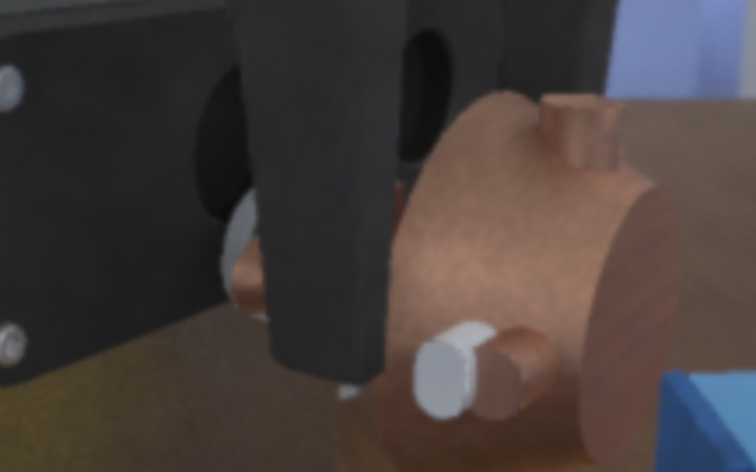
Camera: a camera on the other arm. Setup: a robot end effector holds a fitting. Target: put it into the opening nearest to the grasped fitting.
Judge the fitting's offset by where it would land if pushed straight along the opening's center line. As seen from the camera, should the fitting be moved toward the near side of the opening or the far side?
near
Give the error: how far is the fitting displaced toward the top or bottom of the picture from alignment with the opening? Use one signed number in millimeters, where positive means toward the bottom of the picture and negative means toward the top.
+12.8 mm
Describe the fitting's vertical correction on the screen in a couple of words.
Move it up
